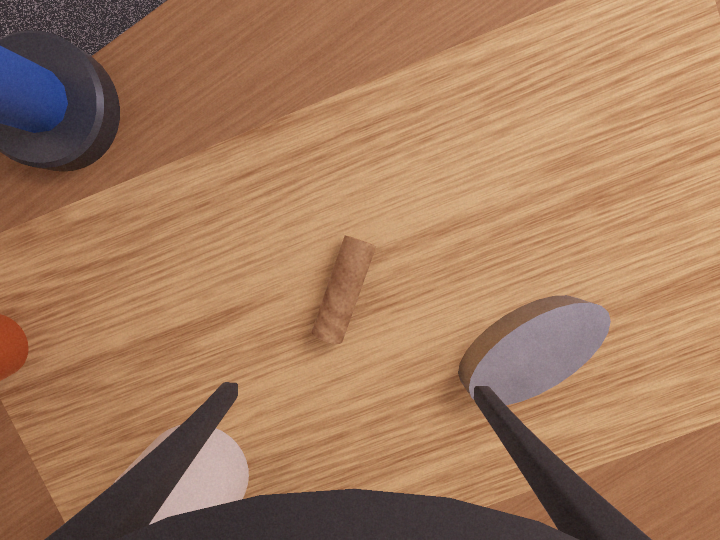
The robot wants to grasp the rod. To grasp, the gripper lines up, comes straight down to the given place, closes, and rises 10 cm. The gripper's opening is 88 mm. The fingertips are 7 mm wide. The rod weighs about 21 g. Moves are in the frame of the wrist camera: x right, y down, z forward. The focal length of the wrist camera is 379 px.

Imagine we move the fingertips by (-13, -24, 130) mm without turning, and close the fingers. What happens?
It slips out of the fingers as they lift.

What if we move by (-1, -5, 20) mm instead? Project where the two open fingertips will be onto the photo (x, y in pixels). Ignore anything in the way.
(251, 362) and (457, 365)

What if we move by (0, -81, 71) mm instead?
(278, 205) and (435, 207)

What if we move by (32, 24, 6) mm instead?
(325, 447) and (551, 450)
